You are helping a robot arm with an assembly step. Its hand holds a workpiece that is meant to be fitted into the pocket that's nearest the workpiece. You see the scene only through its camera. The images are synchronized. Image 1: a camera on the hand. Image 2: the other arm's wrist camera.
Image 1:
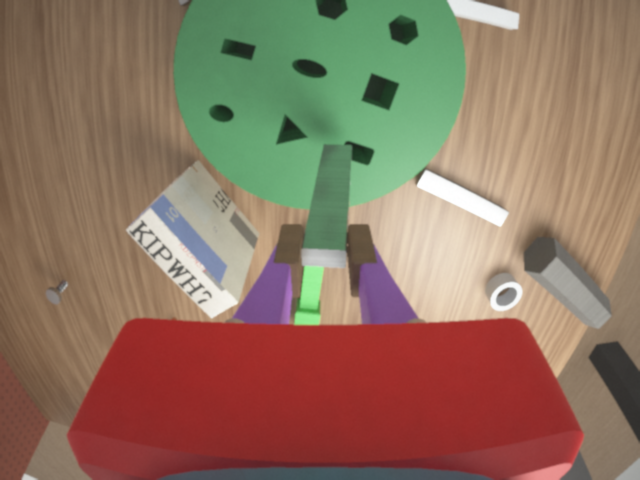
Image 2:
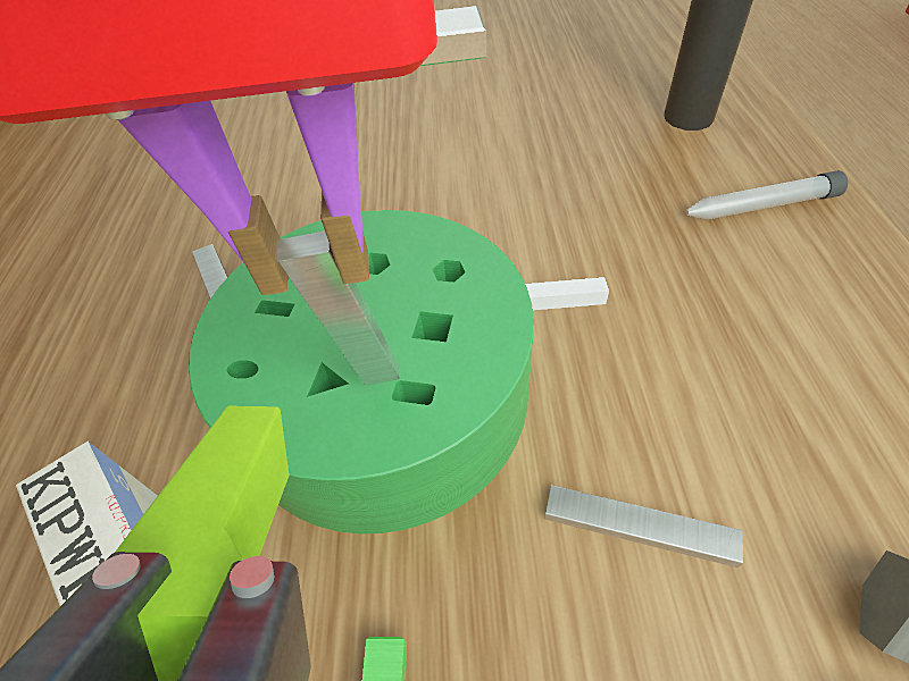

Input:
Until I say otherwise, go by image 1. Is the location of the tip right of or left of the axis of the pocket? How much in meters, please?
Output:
Left, 0.0103 m
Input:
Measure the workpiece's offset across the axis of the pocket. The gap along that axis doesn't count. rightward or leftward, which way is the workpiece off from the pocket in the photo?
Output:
leftward
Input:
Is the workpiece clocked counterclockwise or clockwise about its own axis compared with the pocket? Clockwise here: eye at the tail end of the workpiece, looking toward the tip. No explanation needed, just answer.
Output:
Counterclockwise
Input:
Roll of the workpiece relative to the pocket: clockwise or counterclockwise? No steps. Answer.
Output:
Counterclockwise
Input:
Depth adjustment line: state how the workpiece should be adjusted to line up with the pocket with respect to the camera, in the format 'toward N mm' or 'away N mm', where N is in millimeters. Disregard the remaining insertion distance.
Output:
away 6.8 mm
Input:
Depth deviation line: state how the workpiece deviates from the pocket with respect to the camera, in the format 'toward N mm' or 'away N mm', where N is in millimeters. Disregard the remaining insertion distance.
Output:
toward 6.8 mm
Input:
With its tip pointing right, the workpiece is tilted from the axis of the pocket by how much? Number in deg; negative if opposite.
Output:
7
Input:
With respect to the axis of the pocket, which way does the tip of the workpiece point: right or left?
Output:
Right
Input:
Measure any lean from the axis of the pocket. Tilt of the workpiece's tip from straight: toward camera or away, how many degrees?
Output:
Toward, 8°
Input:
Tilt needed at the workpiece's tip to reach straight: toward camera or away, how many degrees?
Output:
Away, 8°
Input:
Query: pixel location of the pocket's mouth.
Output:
[357, 153]
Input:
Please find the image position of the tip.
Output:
[337, 151]
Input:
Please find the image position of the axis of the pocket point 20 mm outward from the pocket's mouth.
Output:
[361, 163]
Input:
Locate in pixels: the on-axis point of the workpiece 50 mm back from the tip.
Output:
[331, 201]
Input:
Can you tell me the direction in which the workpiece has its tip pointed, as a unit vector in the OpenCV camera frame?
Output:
[0.08, -0.62, 0.78]
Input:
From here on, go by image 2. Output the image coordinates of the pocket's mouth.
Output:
[413, 392]
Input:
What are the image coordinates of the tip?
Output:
[381, 374]
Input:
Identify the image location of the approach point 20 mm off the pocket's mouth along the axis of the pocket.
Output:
[407, 365]
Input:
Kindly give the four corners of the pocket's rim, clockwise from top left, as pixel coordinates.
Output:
[396, 379], [436, 385], [431, 405], [390, 400]
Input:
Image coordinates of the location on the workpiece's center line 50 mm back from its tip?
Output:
[343, 312]
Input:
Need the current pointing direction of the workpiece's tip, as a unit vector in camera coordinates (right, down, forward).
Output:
[0.12, 0.47, 0.88]
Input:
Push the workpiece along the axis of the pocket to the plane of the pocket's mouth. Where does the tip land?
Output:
[385, 388]
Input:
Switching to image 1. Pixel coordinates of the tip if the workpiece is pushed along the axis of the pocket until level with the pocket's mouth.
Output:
[336, 146]
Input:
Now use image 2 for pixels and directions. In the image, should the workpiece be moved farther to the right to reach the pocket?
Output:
Yes
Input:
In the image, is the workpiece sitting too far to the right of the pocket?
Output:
No
